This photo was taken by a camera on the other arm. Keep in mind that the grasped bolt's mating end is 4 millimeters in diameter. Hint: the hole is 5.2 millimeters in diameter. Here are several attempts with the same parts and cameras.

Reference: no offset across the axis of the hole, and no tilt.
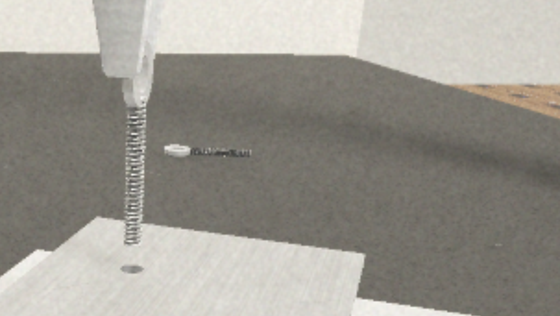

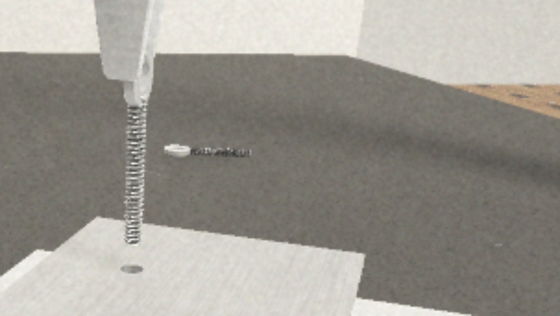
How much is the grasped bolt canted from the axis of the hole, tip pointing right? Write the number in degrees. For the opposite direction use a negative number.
0
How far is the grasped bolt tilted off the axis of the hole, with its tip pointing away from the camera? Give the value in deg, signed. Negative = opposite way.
0
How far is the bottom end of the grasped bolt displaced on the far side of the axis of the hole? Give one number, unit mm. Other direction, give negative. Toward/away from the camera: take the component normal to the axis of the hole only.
0
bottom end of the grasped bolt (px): (133, 243)
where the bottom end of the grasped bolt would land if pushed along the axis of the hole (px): (132, 268)

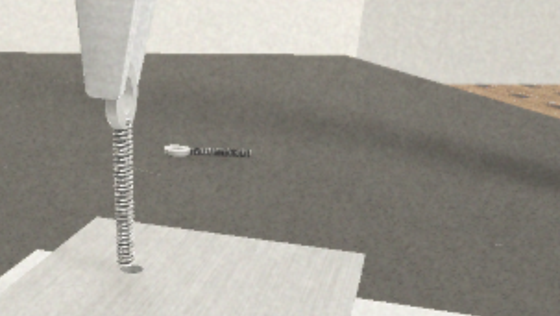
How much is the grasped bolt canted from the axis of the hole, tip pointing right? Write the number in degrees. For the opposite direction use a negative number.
3
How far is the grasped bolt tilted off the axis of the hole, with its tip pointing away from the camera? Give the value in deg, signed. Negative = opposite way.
2
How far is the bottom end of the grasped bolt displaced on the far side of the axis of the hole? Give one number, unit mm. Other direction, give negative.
-2
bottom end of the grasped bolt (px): (125, 263)
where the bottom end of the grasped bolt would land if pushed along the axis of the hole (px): (125, 272)

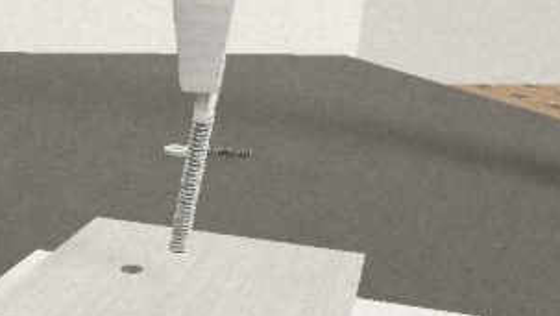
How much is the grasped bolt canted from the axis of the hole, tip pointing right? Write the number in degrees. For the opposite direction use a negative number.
-7
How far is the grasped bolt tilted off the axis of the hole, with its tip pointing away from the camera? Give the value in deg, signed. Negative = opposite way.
11
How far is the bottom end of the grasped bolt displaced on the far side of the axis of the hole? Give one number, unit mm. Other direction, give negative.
-4
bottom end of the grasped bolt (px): (177, 251)
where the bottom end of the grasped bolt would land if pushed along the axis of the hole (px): (175, 277)

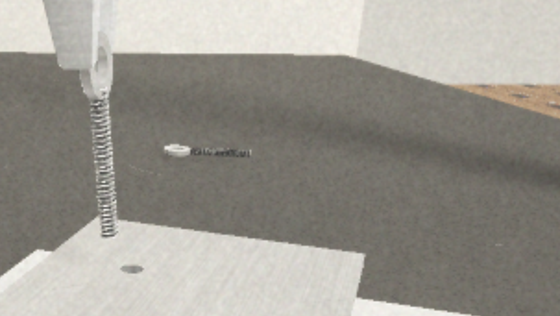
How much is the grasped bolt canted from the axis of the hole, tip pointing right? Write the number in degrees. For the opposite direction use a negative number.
5
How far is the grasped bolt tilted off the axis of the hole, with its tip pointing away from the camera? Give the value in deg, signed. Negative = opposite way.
1
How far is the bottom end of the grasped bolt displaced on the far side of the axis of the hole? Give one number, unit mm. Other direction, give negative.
1
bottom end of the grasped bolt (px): (109, 236)
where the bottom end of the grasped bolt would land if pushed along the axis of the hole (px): (109, 267)

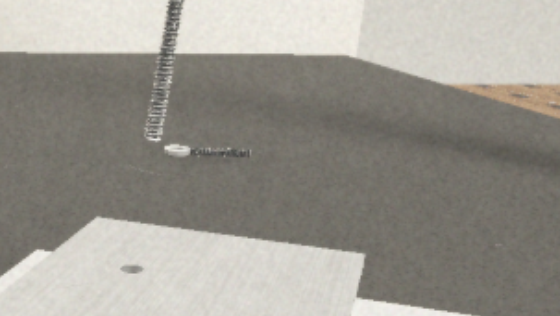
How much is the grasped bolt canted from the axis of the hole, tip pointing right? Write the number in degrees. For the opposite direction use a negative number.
-8
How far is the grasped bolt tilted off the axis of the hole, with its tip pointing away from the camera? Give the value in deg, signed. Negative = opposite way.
1
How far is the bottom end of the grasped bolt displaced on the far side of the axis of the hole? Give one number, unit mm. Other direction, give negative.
20
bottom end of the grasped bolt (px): (152, 138)
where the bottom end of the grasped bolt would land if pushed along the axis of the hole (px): (148, 239)

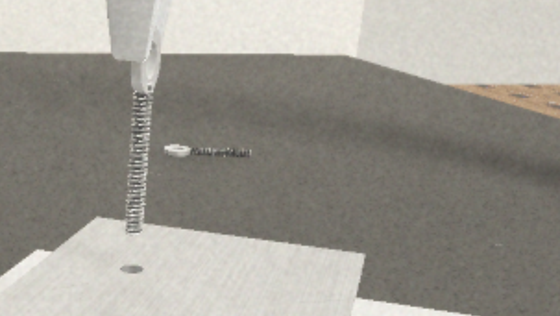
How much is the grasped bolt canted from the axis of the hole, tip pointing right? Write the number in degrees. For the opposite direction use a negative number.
-2
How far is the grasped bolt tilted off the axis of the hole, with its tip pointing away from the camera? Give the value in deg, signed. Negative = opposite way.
-1
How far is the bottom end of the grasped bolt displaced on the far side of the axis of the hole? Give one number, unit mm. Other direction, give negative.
0
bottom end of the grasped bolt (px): (133, 233)
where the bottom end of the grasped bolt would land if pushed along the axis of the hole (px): (132, 269)

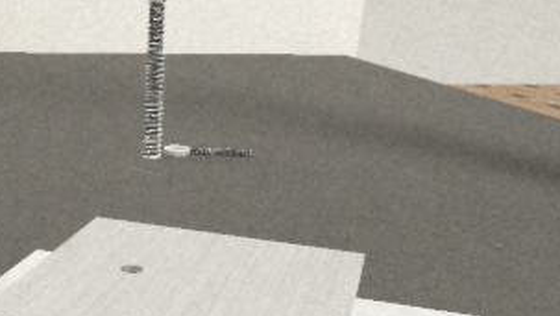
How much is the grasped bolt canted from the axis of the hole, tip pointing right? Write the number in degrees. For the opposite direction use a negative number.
0
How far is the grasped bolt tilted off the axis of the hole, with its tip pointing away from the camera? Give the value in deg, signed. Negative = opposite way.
-3
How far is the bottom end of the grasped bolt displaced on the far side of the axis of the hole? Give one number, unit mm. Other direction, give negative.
0
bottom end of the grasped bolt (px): (151, 156)
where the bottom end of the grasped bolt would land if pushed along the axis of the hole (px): (147, 269)
